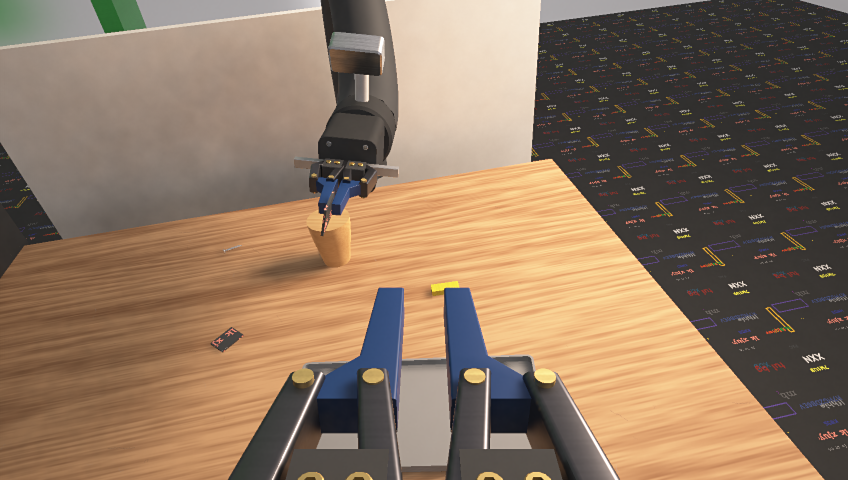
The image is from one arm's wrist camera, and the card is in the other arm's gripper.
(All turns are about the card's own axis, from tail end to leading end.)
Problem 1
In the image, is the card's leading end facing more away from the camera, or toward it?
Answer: toward
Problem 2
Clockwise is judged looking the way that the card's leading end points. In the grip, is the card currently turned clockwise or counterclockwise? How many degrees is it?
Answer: 8 degrees counterclockwise
